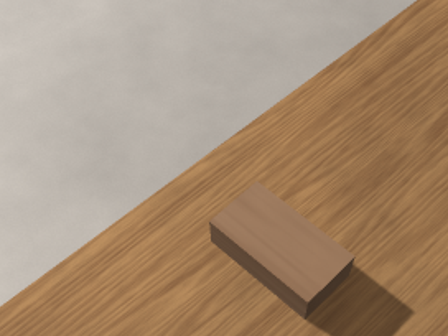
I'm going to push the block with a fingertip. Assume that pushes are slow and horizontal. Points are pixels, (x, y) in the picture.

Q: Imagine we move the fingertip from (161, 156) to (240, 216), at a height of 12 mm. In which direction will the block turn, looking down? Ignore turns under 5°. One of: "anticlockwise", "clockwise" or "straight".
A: straight
